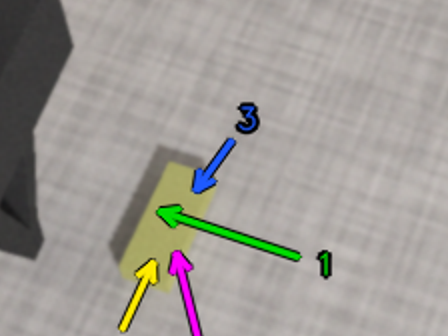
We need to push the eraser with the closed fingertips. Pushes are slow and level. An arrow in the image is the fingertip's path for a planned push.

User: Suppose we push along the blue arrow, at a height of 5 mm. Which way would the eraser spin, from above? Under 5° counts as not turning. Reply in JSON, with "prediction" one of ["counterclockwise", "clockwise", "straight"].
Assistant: {"prediction": "straight"}
